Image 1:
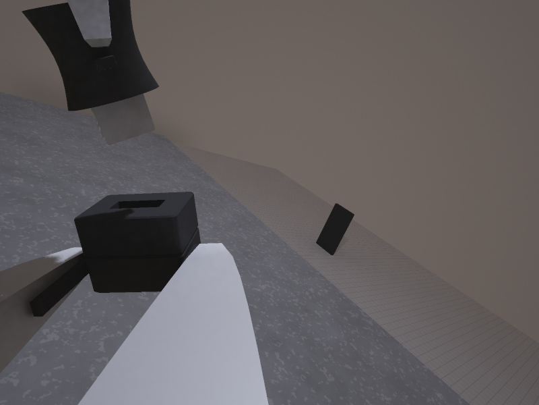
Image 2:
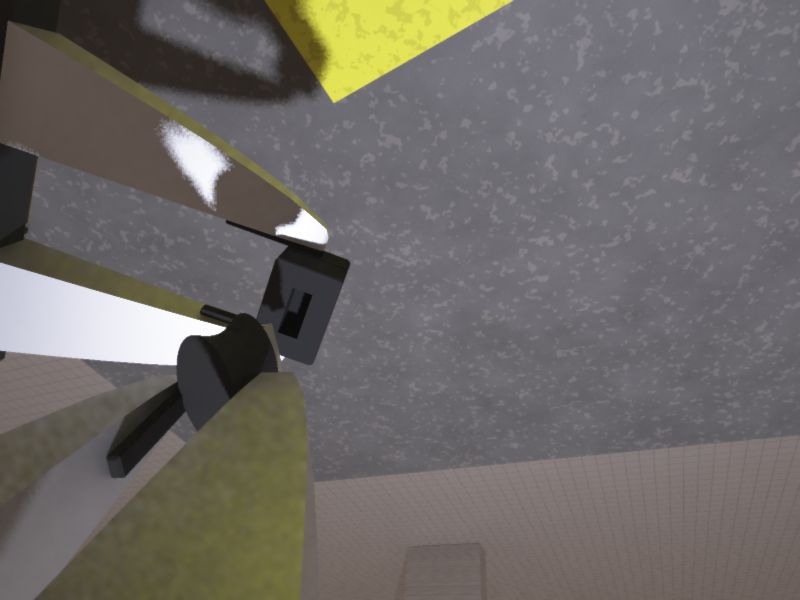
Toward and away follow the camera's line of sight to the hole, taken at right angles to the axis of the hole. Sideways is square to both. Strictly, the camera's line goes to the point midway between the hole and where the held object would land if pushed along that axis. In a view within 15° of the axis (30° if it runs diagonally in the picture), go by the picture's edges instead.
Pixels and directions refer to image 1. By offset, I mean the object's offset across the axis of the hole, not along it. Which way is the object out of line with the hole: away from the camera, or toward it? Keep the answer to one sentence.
It is out of line toward the camera.
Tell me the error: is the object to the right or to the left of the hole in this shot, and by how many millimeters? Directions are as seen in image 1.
To the right, 2 millimeters
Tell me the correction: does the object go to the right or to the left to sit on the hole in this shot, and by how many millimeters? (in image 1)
To the left, 2 millimeters
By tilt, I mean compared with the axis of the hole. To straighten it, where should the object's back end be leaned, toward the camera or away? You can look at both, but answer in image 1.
It should be leaned away from the camera.
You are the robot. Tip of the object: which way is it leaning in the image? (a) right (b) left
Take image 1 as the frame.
a
